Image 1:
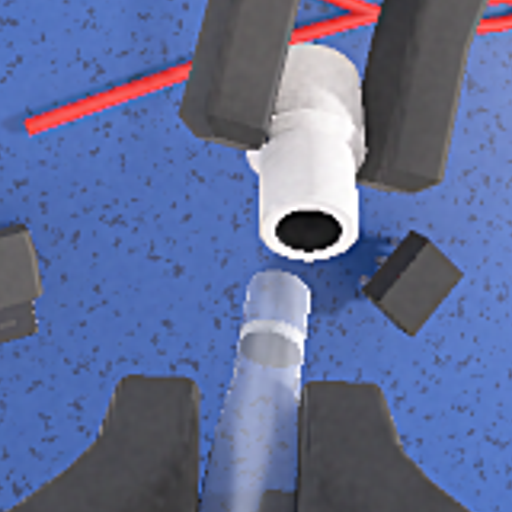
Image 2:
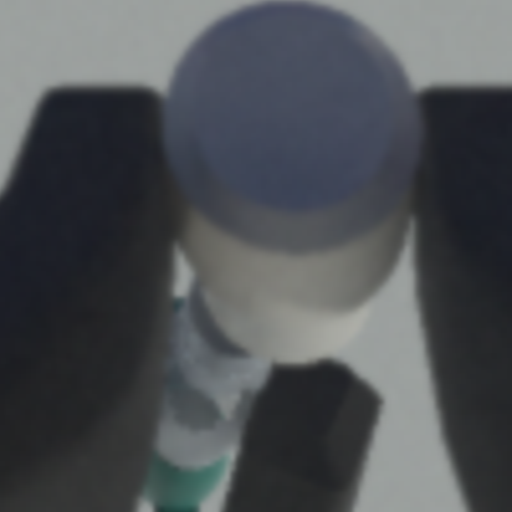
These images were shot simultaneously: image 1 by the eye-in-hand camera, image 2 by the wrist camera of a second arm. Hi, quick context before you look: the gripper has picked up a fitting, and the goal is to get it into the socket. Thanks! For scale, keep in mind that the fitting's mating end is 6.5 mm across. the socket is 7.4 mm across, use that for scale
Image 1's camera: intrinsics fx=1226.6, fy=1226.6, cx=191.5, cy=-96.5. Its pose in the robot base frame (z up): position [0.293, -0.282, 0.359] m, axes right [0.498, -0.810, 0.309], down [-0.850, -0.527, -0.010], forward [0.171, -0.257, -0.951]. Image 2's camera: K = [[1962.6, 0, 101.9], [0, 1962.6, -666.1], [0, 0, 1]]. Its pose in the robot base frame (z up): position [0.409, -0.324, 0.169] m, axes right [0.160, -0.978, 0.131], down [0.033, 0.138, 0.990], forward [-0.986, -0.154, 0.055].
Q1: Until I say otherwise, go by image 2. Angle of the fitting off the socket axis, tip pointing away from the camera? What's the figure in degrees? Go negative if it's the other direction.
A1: -5.4
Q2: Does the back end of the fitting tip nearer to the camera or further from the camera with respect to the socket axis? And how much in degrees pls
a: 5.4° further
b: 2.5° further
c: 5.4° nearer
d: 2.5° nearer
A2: a
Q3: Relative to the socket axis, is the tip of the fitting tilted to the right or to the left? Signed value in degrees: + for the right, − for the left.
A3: 6.2
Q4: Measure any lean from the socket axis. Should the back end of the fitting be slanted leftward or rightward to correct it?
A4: It should be slanted rightward.
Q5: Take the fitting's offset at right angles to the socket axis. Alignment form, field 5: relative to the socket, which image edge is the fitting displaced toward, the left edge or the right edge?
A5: Left edge
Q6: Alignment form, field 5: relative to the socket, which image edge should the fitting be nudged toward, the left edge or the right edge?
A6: Right edge
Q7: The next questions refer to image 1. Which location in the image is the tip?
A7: (279, 288)
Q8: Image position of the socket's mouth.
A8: (308, 231)
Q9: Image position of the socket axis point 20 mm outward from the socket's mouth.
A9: (314, 398)
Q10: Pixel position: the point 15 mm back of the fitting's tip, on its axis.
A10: (259, 424)
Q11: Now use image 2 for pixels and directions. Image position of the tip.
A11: (236, 304)
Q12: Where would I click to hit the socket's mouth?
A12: (287, 270)
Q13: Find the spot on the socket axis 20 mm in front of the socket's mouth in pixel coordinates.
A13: (285, 374)
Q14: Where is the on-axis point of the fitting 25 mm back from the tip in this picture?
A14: (203, 384)
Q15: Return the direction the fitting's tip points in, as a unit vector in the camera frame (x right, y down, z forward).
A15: [0.05, -0.63, -0.78]
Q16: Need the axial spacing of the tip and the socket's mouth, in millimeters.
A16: 8.0 mm
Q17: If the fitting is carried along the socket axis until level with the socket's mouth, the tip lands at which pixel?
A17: (235, 259)
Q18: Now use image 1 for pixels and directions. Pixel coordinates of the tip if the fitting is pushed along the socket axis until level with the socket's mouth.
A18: (278, 226)
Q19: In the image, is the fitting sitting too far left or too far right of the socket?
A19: Left
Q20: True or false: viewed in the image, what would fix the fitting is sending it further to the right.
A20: True
